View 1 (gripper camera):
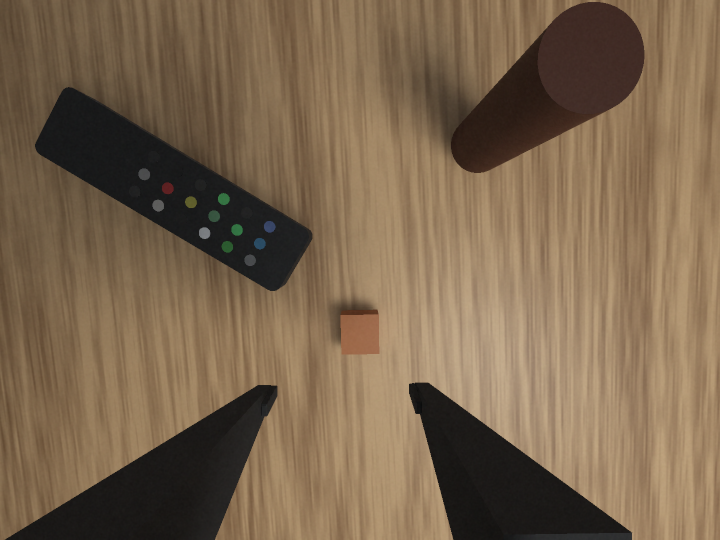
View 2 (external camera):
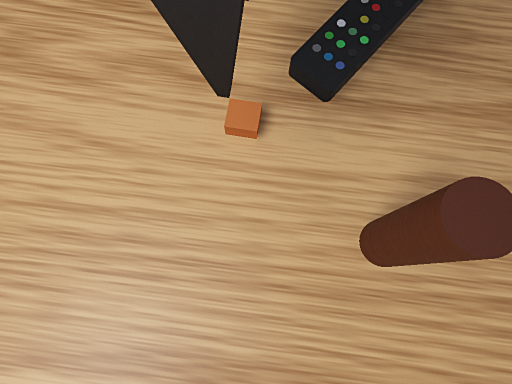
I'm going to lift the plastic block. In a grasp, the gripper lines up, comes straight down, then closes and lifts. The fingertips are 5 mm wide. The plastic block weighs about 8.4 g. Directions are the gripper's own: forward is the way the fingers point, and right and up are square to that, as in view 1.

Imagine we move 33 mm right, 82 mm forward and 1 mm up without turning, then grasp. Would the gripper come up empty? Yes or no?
Yes

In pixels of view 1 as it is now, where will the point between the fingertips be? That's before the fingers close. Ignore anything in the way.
(399, 333)

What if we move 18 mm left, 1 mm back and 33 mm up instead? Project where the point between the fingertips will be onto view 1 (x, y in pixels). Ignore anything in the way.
(298, 314)

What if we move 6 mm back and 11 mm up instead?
(342, 369)

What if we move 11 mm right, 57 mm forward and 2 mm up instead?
(366, 344)

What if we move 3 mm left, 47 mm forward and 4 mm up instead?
(341, 347)

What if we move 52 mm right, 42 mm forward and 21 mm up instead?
(441, 317)

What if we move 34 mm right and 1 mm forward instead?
(420, 386)

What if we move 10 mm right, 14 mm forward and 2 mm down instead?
(365, 381)

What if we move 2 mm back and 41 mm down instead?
(345, 480)
